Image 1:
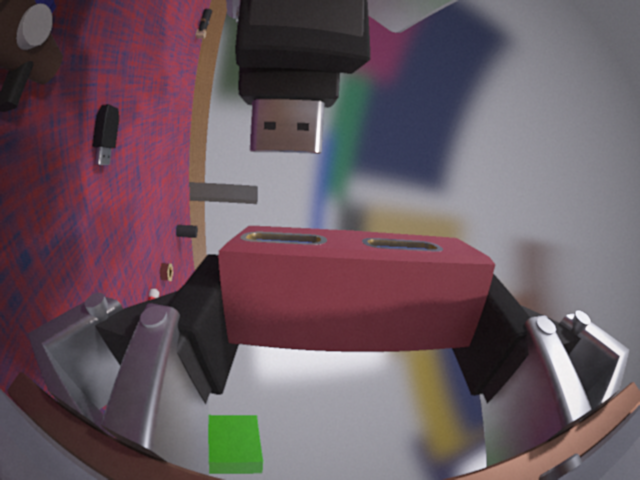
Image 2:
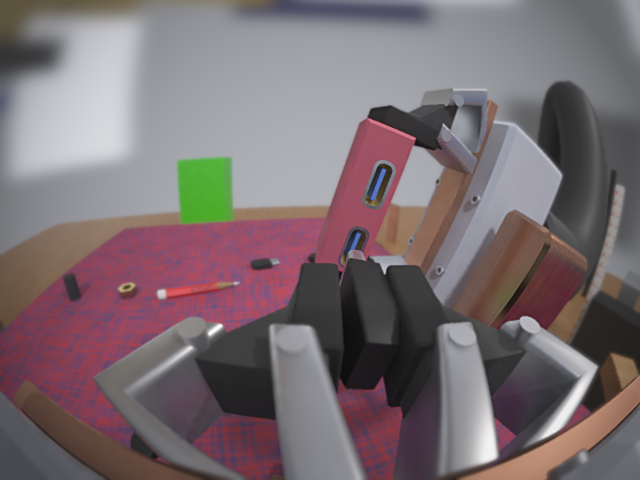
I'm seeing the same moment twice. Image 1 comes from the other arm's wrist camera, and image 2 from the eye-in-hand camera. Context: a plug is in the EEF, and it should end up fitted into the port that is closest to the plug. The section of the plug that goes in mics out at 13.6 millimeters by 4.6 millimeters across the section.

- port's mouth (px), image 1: (283,237)
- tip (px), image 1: (285,152)
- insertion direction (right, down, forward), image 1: [-0.06, 0.96, 0.28]
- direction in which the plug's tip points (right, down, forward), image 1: [-0.06, 0.95, 0.31]
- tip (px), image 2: (350,270)
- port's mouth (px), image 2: (353,248)
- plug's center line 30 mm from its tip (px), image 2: (366,348)
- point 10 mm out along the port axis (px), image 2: (356,261)
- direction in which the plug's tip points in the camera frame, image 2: [-0.01, -0.40, 0.92]
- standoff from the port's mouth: 16.2 mm
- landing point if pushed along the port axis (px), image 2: (346,247)
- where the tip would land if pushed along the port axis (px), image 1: (282,234)
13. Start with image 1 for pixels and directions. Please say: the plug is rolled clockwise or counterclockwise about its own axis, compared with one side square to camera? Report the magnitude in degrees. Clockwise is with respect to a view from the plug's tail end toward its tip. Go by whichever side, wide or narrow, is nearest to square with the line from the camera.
clockwise, 2.0 degrees
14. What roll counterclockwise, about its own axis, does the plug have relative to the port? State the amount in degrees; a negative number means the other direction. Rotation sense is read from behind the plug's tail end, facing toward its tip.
6.4
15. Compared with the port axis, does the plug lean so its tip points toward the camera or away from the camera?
away
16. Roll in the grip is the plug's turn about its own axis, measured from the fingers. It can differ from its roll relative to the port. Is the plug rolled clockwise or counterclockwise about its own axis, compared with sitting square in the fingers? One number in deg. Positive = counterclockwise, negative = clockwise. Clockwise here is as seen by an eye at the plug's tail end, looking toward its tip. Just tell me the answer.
-10.2
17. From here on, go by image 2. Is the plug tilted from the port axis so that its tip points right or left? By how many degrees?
left, 1.5 degrees
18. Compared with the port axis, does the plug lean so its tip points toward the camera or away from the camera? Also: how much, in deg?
toward, 0.8 degrees
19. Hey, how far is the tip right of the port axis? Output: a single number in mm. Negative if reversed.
-2.2
